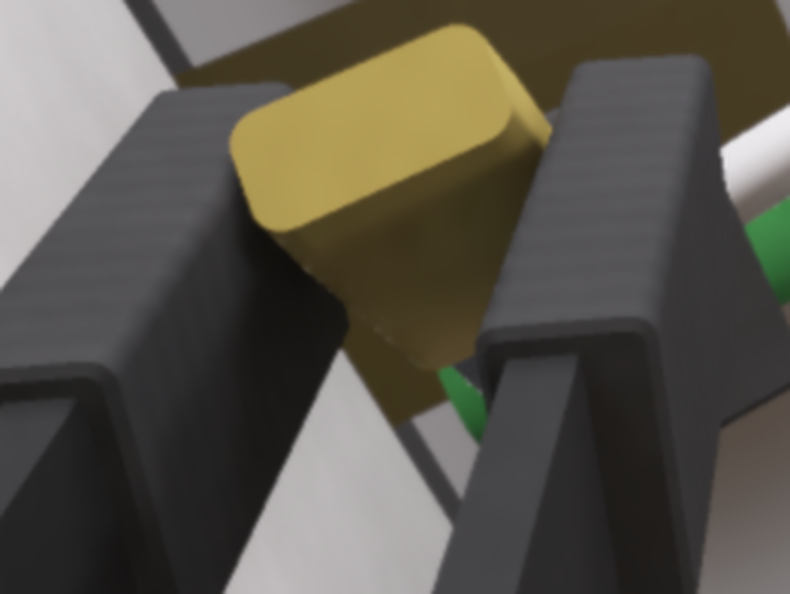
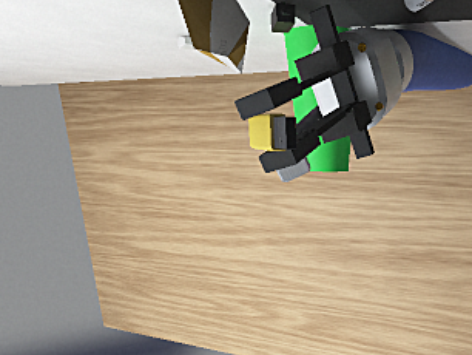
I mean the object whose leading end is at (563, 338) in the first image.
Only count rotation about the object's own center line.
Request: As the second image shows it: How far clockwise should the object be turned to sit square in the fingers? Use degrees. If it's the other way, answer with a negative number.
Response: -22
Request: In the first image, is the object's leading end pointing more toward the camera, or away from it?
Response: Away
